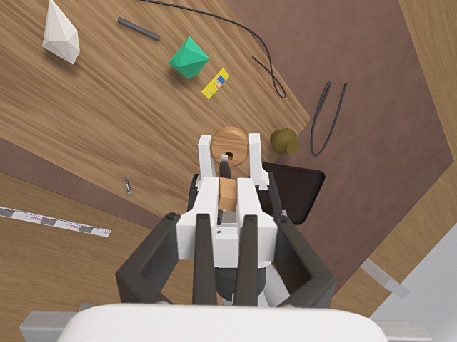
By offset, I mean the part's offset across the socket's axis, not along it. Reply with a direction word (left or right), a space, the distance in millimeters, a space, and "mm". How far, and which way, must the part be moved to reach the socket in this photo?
right 4.4 mm
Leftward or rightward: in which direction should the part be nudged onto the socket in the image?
Rightward
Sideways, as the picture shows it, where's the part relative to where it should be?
Too far left
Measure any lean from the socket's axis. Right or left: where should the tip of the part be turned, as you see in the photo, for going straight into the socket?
right
